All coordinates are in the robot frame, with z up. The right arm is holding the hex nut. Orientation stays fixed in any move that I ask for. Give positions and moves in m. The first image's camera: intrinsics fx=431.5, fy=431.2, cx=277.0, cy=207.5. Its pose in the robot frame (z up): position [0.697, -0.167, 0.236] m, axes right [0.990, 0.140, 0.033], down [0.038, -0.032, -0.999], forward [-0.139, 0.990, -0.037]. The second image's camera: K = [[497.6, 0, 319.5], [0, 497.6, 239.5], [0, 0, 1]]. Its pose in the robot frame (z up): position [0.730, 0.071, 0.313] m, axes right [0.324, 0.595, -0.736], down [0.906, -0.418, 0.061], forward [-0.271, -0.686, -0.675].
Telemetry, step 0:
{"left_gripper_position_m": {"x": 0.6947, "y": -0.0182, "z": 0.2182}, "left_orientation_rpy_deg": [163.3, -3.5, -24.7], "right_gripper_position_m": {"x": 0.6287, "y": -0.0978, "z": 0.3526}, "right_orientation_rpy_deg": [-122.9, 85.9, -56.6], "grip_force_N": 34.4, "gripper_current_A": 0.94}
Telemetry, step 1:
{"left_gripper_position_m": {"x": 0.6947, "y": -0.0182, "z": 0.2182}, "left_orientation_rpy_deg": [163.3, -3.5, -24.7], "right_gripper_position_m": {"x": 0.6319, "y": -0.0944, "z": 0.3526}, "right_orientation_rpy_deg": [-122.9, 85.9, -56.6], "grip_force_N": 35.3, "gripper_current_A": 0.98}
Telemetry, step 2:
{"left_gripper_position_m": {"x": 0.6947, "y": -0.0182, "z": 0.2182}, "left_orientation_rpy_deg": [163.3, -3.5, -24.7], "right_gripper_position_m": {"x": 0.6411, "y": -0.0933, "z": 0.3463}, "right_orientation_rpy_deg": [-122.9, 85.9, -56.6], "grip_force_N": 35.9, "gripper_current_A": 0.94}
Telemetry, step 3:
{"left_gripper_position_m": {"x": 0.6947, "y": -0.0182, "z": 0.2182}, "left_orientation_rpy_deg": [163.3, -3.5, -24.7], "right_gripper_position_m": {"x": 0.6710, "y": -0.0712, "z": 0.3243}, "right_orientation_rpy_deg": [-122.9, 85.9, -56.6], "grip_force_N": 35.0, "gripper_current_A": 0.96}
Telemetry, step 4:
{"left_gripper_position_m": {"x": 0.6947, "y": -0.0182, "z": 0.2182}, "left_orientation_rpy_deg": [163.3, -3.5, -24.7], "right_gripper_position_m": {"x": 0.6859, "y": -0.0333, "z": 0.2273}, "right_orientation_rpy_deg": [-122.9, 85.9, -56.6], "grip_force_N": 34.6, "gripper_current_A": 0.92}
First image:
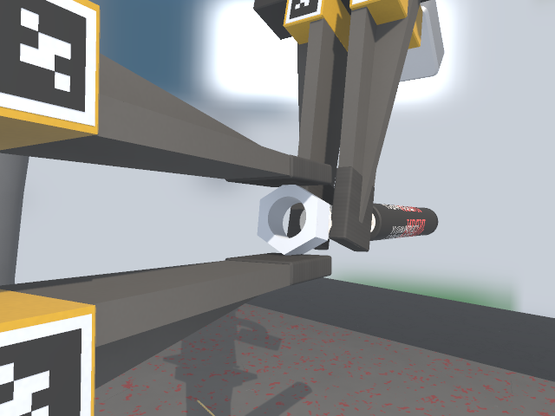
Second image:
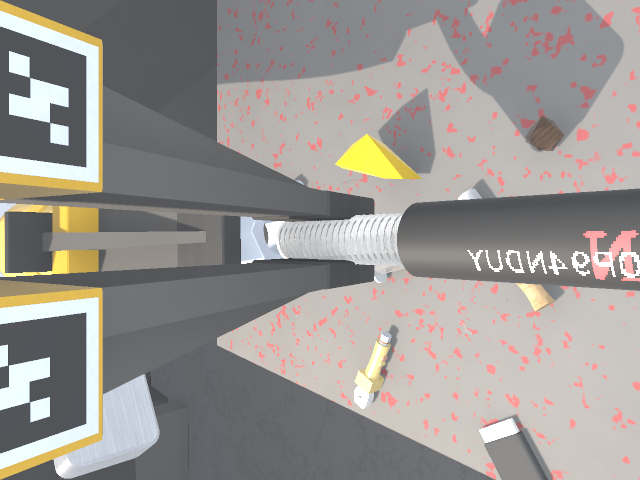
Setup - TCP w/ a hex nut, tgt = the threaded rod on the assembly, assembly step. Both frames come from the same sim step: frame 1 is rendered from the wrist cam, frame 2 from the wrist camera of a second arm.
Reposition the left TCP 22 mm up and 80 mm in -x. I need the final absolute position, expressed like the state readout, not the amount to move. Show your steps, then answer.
Now at {"x": 0.6947, "y": -0.0182, "z": 0.2182}
Move by {"x": -0.0800, "y": 0.0000, "z": 0.0220}
x: 0.6947 - 0.0800 = 0.6147
y: -0.0182 + 0.0000 = -0.0182
z: 0.2182 + 0.0220 = 0.2402
So: {"x": 0.6147, "y": -0.0182, "z": 0.2402}
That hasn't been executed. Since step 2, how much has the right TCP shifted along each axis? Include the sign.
{"x": 0.0448, "y": 0.0600, "z": -0.1190}
